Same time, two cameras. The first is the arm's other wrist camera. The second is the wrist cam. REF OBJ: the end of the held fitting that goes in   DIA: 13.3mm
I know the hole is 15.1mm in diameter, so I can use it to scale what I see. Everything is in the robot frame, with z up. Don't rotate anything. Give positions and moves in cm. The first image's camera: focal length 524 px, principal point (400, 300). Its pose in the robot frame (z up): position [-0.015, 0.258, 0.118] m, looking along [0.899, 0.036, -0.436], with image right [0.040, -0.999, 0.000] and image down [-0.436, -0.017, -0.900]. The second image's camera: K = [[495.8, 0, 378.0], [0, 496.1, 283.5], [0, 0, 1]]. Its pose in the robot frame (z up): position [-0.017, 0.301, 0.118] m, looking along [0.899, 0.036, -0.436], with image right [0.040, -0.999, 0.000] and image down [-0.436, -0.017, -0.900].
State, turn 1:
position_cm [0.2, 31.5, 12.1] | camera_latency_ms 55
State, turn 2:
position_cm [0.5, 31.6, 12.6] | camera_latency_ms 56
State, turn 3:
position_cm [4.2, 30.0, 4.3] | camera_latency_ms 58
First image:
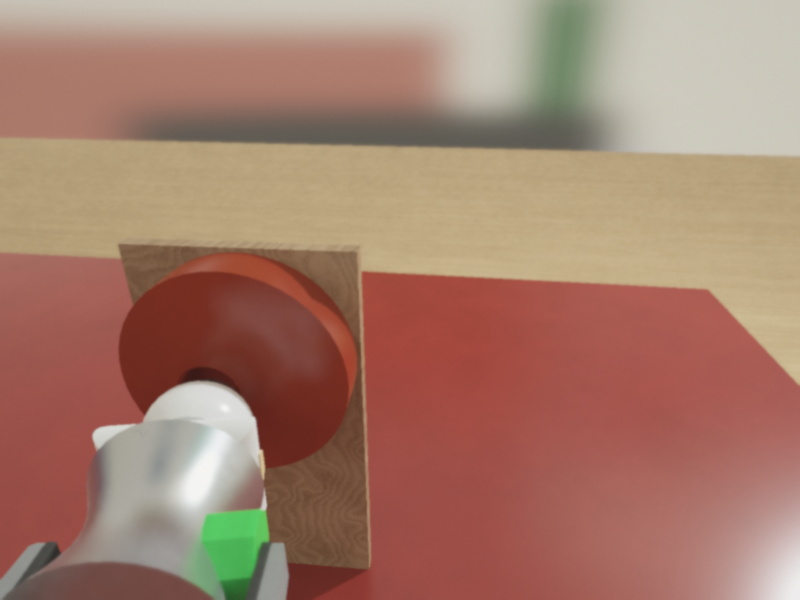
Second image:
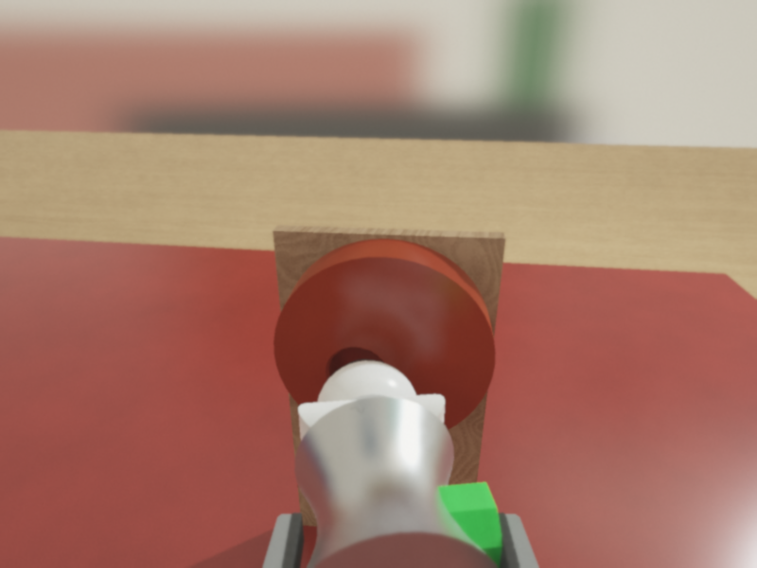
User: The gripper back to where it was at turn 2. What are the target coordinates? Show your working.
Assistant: Now at [4.2, 30.0, 4.3]
Move by [-3.7, 1.6, 8.3]
x: 4.2 - 3.7 = 0.5
y: 30.0 + 1.6 = 31.6
z: 4.3 + 8.3 = 12.6
Answer: [0.5, 31.6, 12.6]
